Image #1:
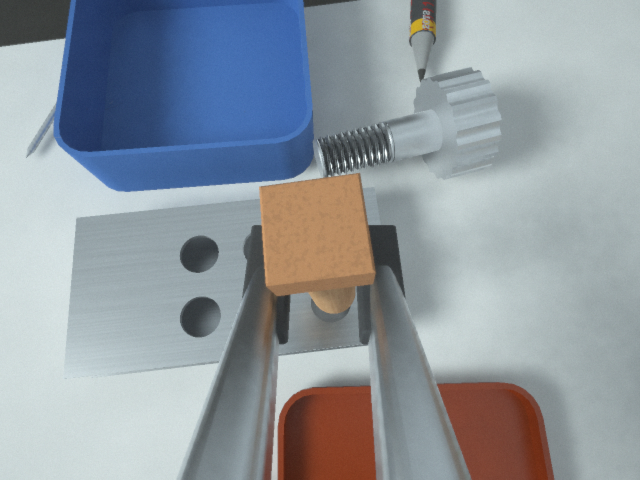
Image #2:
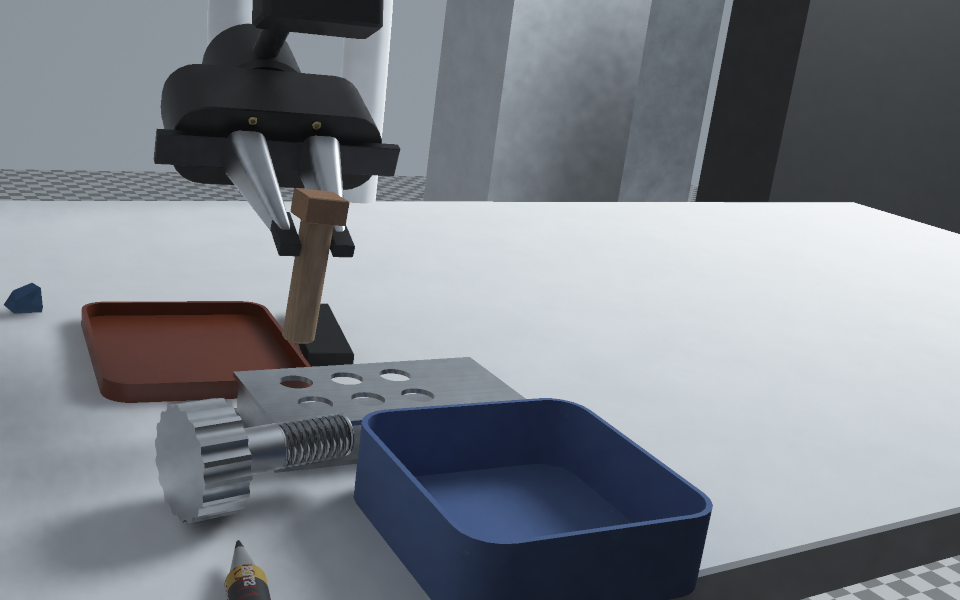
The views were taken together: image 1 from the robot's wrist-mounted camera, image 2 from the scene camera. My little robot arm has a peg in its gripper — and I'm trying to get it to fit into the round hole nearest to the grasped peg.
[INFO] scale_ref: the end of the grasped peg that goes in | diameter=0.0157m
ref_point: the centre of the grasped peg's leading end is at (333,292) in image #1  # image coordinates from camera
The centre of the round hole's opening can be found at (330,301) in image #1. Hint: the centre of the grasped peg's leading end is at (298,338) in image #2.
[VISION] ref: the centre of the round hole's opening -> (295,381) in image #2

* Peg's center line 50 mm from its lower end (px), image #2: (314,239)
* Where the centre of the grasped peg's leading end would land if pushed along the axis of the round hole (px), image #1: (332,302)
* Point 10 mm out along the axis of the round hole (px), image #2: (297,362)
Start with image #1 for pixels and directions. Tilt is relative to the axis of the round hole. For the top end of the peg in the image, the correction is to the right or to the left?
right
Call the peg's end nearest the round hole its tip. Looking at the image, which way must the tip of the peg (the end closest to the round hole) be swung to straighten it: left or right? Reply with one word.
left
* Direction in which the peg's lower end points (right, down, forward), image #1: [0.08, 0.29, 0.95]
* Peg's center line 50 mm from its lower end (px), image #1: (323,256)
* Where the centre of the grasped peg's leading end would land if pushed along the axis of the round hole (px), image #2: (294,381)
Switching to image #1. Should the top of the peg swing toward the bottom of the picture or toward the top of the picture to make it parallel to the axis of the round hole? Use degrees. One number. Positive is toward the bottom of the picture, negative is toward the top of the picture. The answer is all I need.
-1
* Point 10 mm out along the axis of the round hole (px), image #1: (331,297)
